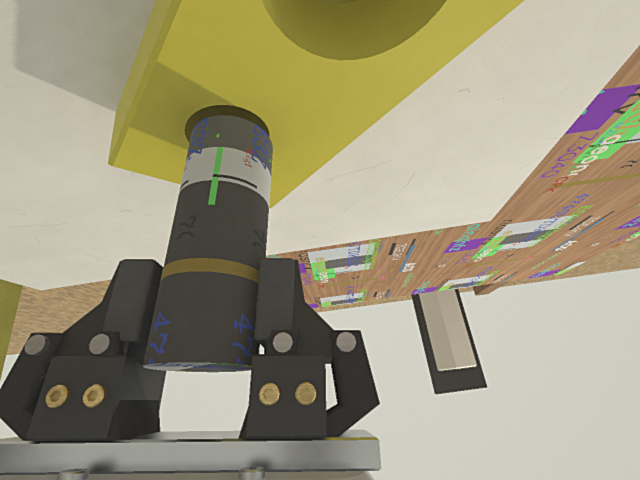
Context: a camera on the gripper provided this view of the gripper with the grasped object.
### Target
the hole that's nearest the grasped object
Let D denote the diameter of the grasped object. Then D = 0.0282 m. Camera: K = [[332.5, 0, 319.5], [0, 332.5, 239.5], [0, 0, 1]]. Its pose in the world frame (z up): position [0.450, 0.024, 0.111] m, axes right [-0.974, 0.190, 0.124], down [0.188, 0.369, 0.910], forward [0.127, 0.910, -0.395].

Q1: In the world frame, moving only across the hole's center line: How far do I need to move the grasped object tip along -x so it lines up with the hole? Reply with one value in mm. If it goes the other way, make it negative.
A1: -0.5

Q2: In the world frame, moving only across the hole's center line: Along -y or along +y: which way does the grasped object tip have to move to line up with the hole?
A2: -y

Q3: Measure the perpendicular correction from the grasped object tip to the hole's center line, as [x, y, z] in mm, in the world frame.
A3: [0.5, -2.4, 0.0]

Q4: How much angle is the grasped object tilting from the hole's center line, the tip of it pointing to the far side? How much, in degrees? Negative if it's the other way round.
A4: 1

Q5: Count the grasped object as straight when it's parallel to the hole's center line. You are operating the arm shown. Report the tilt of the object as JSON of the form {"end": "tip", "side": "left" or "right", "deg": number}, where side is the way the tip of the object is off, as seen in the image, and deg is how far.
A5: {"end": "tip", "side": "right", "deg": 7}

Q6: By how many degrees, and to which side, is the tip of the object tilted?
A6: 7° to the right

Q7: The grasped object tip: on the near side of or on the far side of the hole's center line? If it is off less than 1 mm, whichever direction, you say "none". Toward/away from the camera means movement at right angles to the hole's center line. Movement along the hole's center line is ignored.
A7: far side

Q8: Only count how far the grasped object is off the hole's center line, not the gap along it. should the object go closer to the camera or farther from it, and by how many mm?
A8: closer to the camera, 2.0 mm
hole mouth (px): (228, 136)
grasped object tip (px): (233, 145)
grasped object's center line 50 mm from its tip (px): (215, 279)
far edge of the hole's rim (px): (229, 161)
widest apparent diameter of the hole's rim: 85 px
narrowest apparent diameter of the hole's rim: 56 px
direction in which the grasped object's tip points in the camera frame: [-0.01, -0.90, 0.44]
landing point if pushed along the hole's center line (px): (232, 140)
